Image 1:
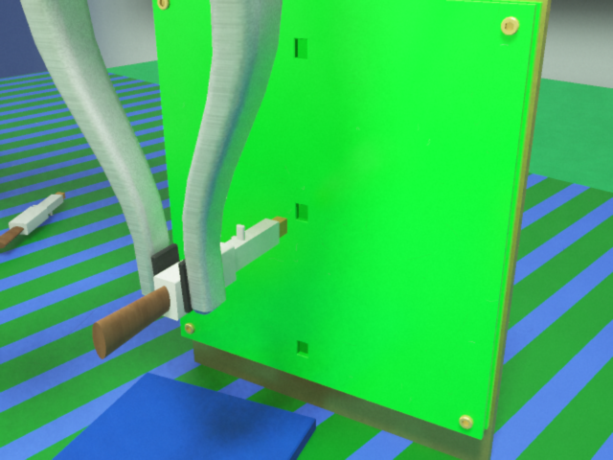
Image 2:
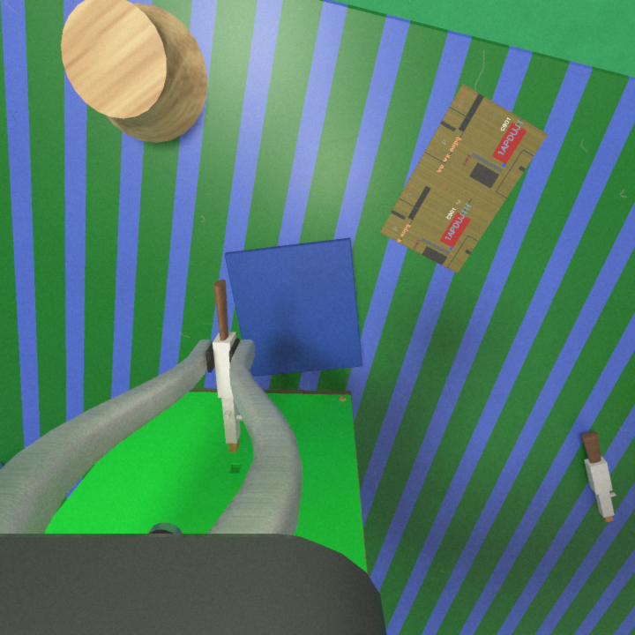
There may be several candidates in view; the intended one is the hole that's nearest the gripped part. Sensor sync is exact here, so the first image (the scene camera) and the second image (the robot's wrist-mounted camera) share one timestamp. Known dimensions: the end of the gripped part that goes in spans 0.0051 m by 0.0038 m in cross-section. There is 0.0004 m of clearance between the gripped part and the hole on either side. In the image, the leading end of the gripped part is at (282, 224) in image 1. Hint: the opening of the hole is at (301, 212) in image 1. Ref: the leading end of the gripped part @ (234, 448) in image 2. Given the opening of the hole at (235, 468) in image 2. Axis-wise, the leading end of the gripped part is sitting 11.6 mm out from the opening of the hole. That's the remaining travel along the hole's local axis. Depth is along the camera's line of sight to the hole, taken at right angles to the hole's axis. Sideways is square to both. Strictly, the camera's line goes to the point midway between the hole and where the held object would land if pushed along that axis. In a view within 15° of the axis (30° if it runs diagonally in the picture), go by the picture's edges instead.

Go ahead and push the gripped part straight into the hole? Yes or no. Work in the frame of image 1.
Yes. It's lined up and straight, so guide it straight in.
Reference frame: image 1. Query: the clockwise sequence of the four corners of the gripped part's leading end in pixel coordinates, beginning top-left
(277, 215), (287, 218), (287, 232), (277, 230)
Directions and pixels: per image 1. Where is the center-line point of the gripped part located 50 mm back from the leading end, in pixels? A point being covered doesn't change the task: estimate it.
(183, 287)
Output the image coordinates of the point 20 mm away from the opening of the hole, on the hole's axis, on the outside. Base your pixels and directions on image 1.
(269, 233)
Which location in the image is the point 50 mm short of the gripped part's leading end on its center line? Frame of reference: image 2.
(225, 352)
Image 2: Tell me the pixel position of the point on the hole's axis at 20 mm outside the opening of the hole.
(232, 433)
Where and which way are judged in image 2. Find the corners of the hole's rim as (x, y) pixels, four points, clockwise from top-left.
(232, 463), (241, 464), (238, 472), (229, 472)
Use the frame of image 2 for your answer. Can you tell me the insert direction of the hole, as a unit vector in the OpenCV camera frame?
[0.00, 0.94, 0.34]
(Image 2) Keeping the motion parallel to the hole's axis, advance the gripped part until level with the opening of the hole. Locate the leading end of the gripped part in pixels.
(236, 468)
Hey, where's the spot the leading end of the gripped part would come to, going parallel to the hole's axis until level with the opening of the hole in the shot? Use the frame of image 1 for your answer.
(300, 212)
